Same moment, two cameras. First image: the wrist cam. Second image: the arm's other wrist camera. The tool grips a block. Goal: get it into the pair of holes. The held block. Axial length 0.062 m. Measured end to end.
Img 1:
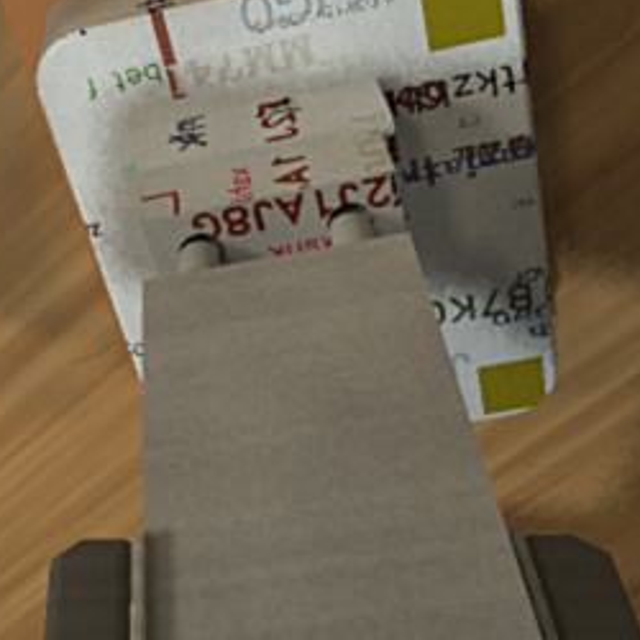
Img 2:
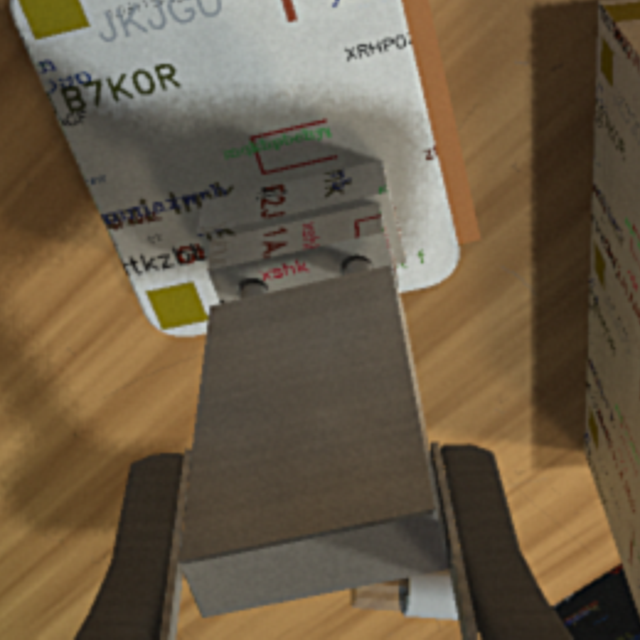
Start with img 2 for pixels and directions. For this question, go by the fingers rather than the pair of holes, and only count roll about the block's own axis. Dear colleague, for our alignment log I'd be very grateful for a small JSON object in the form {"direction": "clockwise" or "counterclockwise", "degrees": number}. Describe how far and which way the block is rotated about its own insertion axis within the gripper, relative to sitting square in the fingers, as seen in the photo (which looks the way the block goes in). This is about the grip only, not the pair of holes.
{"direction": "counterclockwise", "degrees": 13}
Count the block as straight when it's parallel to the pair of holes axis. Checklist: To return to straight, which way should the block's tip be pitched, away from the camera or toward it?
The tip should be pitched 6° toward the camera.
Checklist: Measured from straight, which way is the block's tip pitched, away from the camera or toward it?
The tip is pitched 6° away from the camera.
